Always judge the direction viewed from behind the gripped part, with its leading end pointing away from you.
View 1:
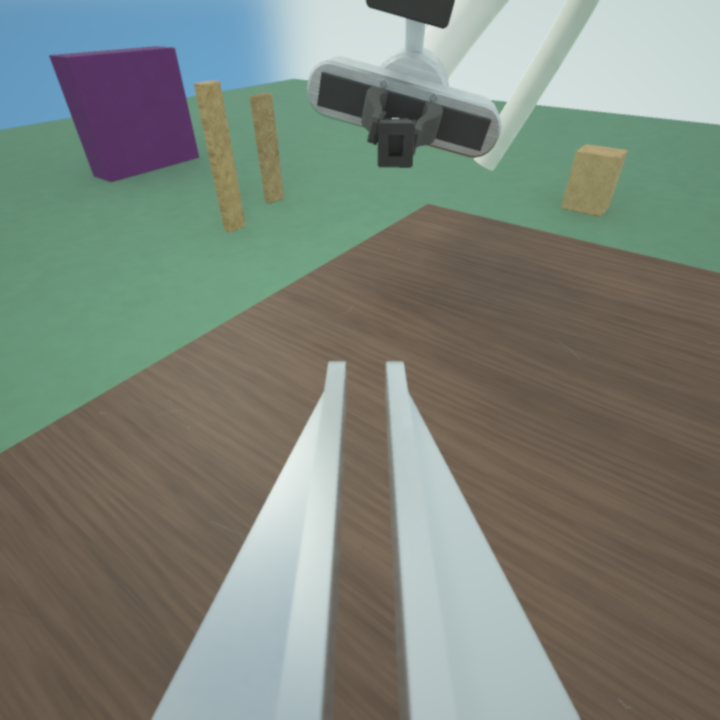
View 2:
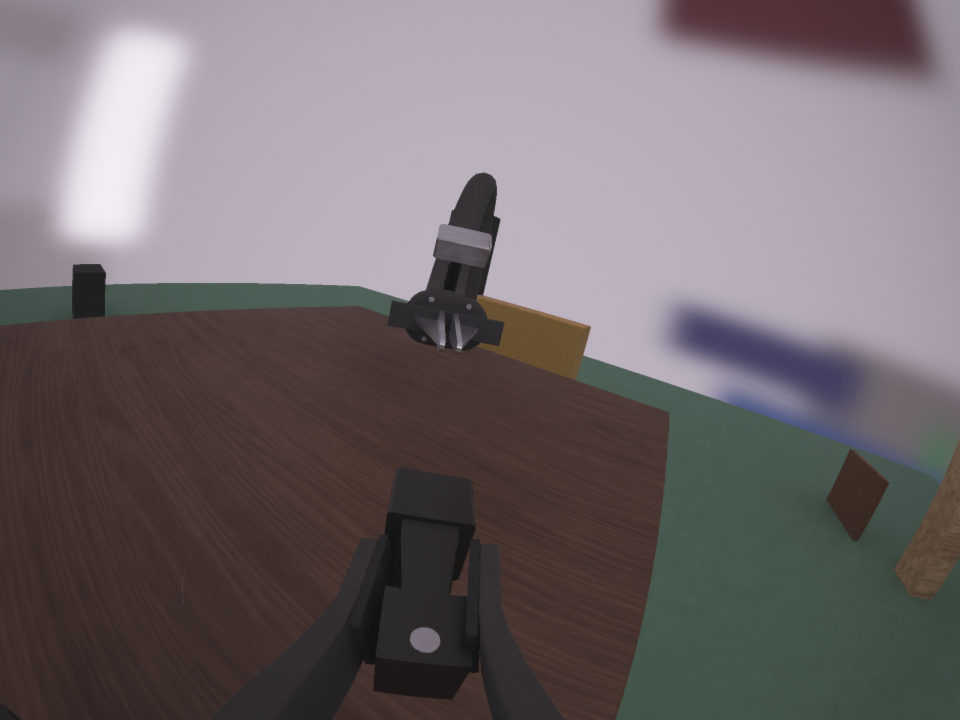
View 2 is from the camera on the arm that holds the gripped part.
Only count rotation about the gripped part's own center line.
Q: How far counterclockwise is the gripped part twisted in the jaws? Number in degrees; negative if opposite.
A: -13
